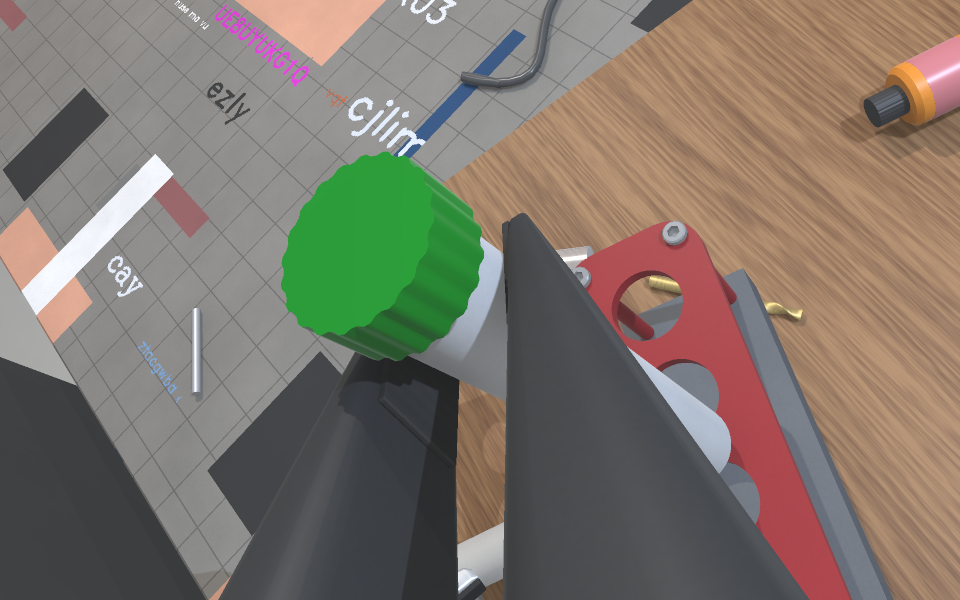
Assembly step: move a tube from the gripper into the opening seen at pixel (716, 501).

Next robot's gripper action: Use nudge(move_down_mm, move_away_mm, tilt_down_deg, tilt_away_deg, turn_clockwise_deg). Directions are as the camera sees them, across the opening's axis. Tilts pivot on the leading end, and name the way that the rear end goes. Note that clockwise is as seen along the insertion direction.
nudge(9.4, -8.9, 1, -2, 0)
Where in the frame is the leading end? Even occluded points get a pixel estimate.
[692, 445]
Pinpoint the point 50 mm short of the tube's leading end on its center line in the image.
[602, 391]
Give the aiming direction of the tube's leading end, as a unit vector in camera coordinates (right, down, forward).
[0.54, 0.34, 0.77]
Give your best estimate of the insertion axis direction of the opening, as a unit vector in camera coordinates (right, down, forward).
[0.52, 0.31, 0.80]
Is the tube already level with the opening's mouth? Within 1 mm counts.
no
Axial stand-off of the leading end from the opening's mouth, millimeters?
4.8 mm
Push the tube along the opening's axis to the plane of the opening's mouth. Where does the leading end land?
[698, 448]
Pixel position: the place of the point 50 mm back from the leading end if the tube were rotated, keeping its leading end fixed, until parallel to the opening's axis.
[609, 399]
